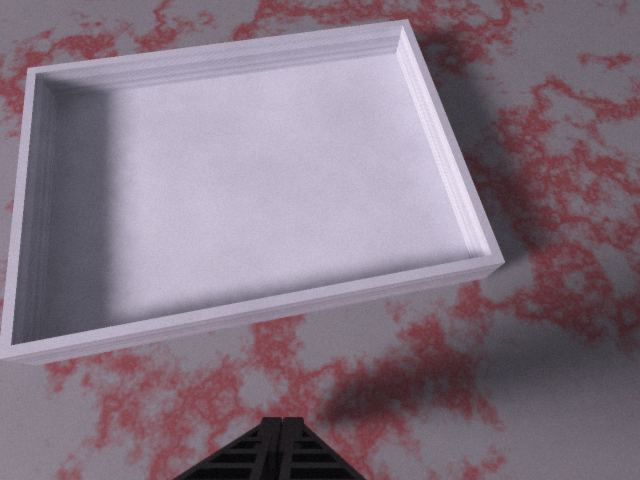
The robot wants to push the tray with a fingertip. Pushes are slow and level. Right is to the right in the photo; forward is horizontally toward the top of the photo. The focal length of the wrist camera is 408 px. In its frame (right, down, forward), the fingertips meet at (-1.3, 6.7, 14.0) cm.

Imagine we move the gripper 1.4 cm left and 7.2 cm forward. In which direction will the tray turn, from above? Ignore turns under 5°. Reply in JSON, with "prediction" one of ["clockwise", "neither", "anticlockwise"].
{"prediction": "neither"}

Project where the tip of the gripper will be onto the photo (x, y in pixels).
(255, 242)

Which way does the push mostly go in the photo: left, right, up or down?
up
